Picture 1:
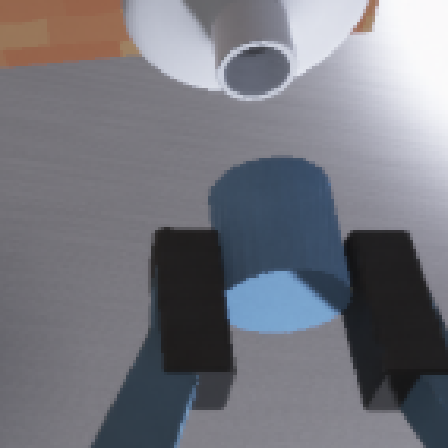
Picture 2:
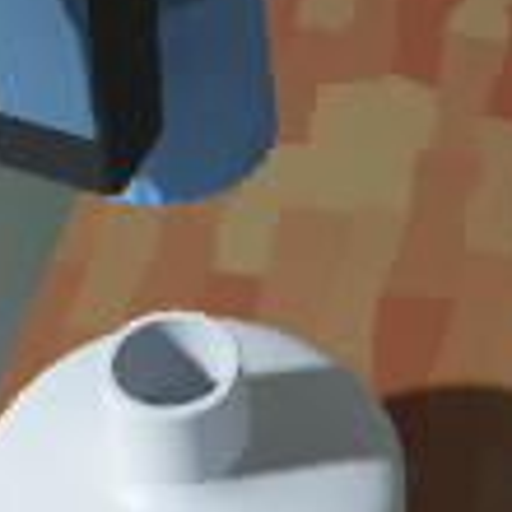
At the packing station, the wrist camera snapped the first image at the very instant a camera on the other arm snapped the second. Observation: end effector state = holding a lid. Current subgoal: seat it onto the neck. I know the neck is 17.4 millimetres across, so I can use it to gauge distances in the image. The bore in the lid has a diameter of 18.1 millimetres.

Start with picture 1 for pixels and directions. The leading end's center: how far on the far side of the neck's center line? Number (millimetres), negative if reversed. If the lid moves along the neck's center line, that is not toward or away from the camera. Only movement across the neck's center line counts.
-3
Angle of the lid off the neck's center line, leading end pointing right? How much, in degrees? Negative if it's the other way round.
0.4
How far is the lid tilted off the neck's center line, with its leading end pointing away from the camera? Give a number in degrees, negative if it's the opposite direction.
-1.9
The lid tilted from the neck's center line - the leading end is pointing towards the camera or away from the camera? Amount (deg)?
towards, 1.9°
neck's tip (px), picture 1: (256, 72)
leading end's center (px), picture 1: (268, 194)
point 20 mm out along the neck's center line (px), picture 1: (267, 141)
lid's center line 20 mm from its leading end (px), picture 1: (282, 286)
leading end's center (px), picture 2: (171, 131)
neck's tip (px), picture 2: (170, 361)
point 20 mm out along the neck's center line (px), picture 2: (153, 245)
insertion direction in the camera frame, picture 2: [0.00, 0.64, 0.77]
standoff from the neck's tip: 36 mm
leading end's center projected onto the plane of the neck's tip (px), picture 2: (200, 354)
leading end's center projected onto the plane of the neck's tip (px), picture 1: (248, 61)
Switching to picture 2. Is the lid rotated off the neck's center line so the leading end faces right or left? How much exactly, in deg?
right, 1.8°
